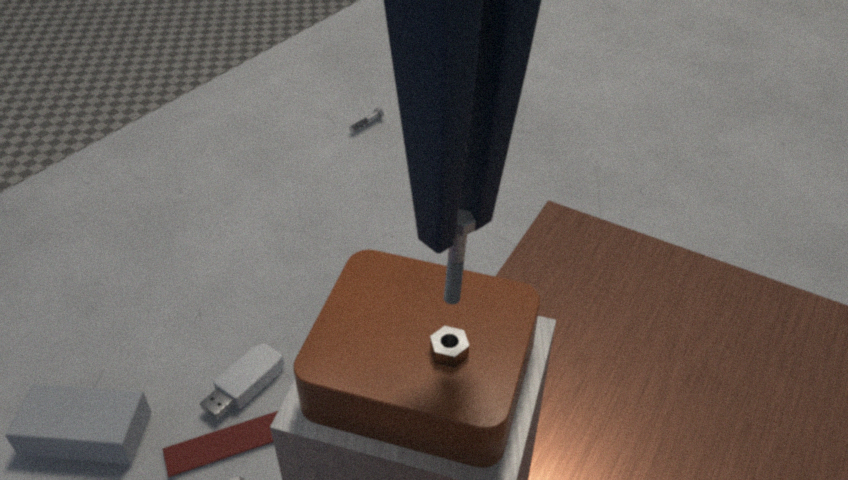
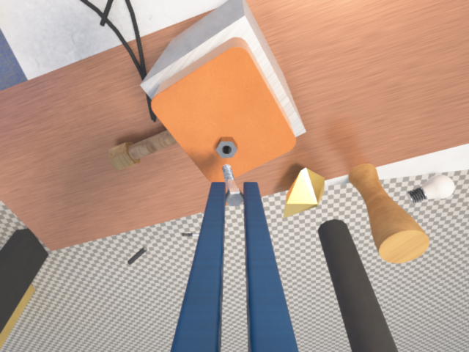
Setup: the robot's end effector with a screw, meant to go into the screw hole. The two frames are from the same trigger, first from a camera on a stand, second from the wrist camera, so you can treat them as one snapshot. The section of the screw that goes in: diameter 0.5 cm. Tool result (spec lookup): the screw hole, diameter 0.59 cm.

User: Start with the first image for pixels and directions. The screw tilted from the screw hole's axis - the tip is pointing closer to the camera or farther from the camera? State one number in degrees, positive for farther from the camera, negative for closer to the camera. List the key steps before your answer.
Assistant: If it were straight, the screw would be seen about 42° from end-on
It's seen about 52° from end-on
Its tail end leans 52 - 42 = 10° farther from the camera, so its tip points closer to the camera
=> -10

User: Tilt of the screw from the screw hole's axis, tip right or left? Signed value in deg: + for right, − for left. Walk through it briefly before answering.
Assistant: Tip at (451, 299)
20 mm back along its center line: (457, 245)
If it were straight, that would be at (453, 252)
The difference has a component of 3.7 px right
At about 3.53 px/mm, that's 3.7 / 3.53 = 1.0 mm
Its tail end leans asin(1.0 / 20) = 3° that way, so its tip points left
=> -3
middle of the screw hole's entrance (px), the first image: (449, 340)
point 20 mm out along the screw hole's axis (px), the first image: (451, 298)
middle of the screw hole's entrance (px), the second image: (226, 149)
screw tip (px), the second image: (226, 168)
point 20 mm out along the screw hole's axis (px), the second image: (225, 169)
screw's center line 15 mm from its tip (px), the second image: (230, 182)
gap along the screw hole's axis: 19.1 mm
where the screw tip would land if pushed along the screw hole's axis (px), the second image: (227, 149)
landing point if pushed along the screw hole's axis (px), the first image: (450, 340)
